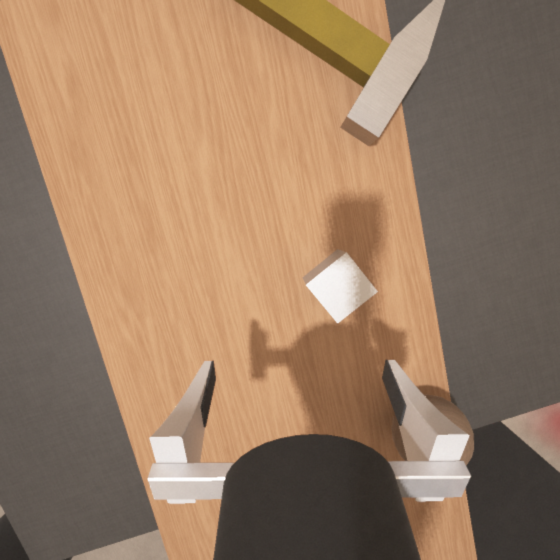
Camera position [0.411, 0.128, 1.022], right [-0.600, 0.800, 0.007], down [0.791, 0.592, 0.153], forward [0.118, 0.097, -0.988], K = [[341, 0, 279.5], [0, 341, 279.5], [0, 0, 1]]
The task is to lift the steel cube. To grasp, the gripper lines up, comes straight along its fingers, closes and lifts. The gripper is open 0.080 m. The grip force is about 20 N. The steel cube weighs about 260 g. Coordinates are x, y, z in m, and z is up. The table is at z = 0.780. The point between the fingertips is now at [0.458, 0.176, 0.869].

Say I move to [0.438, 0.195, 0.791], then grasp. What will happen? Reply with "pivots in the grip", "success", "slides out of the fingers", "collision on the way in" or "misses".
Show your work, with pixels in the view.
Open fingertips: [274, 317] and [388, 317]
Their height above the table: 0.011 m
Way in: clear.
The fingers overlap it by 0.010 m from their tips.
They meet a corner or a slope.
That's too steep for friction to hold.
Answer: slides out of the fingers

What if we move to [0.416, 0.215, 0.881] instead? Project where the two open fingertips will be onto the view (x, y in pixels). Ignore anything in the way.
[338, 357] and [521, 356]

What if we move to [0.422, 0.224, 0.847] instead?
[334, 354] and [482, 353]
